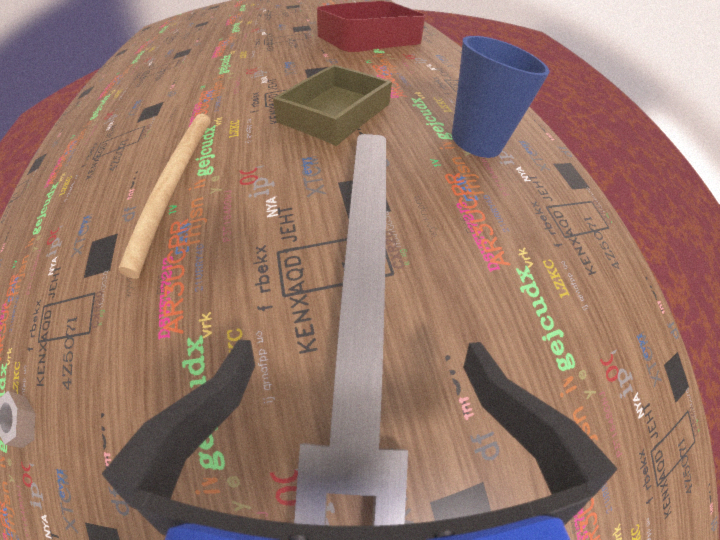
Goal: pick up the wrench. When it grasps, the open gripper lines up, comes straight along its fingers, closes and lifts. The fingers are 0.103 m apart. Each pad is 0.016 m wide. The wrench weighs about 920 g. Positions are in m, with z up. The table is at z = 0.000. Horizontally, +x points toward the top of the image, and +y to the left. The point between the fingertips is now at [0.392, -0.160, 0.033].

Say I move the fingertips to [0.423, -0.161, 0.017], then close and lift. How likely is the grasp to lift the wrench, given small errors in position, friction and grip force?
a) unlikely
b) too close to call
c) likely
b

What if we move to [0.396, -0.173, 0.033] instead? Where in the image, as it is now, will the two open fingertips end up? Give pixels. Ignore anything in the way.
[281, 346] and [489, 345]

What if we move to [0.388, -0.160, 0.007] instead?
[266, 371] and [450, 373]

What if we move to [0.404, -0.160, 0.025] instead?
[260, 334] and [457, 336]

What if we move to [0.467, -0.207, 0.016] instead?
[352, 244] and [504, 249]

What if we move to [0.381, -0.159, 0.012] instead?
[261, 381] and [452, 383]

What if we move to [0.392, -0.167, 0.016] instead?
[276, 362] and [467, 362]
